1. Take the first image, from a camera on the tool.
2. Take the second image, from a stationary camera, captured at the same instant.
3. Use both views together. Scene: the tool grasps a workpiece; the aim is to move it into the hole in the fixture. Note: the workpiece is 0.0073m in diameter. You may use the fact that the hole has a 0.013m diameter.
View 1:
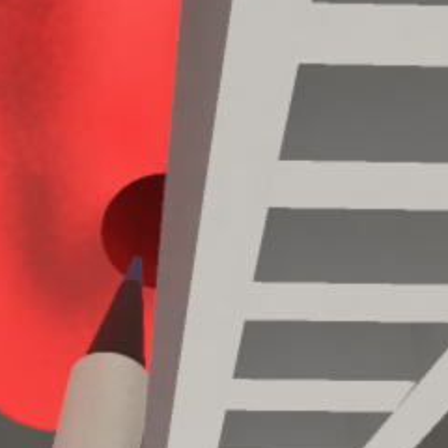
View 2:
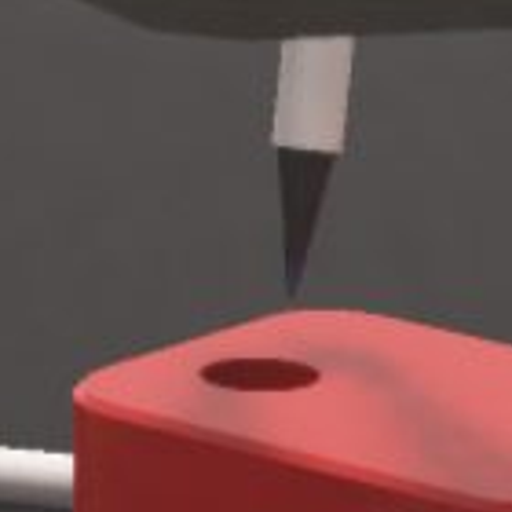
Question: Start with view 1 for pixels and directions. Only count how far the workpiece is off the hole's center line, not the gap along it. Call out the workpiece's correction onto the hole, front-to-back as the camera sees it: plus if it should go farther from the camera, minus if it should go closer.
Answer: +2.5 mm
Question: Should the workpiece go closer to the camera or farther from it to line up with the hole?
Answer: Farther
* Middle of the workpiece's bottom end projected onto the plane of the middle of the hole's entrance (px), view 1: (139, 209)
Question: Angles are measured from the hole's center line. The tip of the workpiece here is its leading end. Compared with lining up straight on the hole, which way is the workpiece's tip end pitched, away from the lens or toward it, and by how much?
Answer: Toward the lens, 11.2°
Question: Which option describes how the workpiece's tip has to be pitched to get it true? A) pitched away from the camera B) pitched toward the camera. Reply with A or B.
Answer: A
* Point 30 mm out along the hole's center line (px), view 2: (265, 102)
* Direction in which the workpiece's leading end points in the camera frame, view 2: [-0.12, 0.99, 0.09]
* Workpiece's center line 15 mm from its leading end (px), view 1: (112, 374)
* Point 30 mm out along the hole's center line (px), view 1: (162, 413)
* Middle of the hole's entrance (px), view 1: (165, 233)
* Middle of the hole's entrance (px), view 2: (260, 374)
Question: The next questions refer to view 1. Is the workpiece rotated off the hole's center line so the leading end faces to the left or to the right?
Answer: Right
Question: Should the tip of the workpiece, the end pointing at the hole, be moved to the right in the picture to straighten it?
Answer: No
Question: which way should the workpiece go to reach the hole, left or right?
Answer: right
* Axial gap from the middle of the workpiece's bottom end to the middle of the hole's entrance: 9.2 mm
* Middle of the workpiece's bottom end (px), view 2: (290, 298)
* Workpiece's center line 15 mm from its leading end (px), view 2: (305, 158)
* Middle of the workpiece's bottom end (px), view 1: (137, 259)
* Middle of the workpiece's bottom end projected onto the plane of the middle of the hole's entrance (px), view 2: (289, 380)
